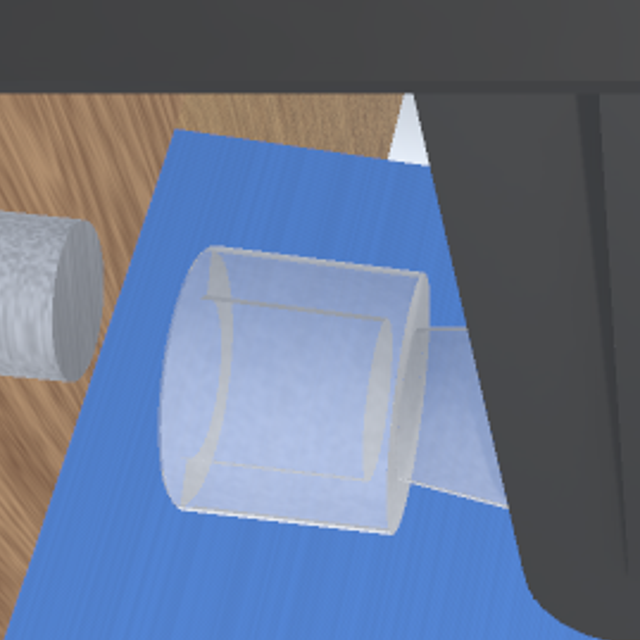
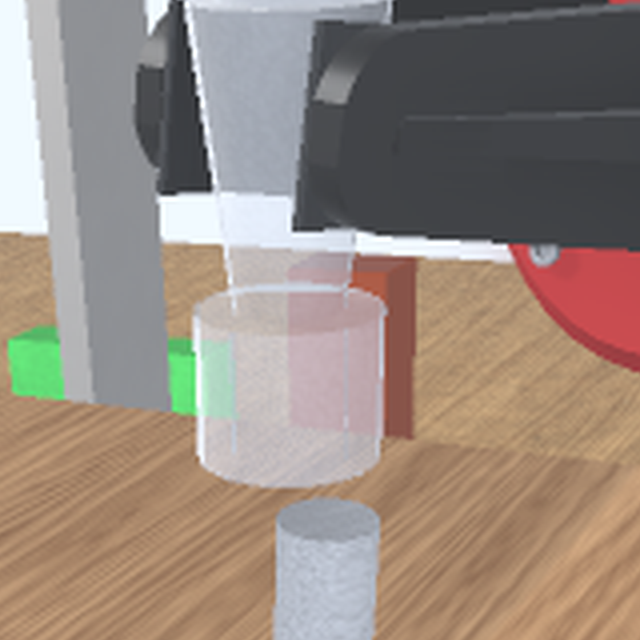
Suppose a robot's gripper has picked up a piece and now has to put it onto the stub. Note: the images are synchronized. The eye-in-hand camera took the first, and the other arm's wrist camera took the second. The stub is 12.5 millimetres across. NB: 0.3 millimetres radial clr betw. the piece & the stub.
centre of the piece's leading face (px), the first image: x=198, y=378
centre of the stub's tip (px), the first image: x=79, y=301
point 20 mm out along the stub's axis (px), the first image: x=341, y=328
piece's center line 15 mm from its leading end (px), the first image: x=387, y=401
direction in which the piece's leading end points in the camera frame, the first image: [-0.99, -0.12, -0.06]
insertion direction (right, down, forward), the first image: [-0.99, -0.10, -0.10]
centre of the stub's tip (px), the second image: x=328, y=519
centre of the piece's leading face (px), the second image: x=289, y=455
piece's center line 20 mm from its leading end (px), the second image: x=289, y=276
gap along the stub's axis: 9.0 mm
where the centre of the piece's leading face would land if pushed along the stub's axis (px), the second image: x=287, y=527
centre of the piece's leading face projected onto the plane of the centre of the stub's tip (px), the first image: x=82, y=366
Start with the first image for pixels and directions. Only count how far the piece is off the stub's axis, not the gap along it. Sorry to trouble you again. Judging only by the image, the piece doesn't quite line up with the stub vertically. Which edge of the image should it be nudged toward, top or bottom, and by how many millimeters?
Top, 5.0 mm
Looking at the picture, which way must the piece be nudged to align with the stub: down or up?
Up
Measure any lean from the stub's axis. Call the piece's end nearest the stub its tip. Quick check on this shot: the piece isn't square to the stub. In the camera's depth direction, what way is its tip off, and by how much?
Away from the camera, 2°
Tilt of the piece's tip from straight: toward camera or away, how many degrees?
Away, 2°
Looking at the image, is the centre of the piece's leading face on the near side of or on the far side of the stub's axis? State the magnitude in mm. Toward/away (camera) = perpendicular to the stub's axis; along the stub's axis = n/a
far side, 2.1 mm
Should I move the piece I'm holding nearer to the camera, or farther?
I should move it nearer.
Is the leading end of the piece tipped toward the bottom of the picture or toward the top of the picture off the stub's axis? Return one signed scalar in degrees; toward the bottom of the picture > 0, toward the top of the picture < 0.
-1
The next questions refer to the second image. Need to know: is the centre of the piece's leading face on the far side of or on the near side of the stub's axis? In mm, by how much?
near side, 2.5 mm
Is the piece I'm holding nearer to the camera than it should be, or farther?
It's nearer than it should be.
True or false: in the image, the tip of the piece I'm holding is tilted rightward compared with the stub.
True
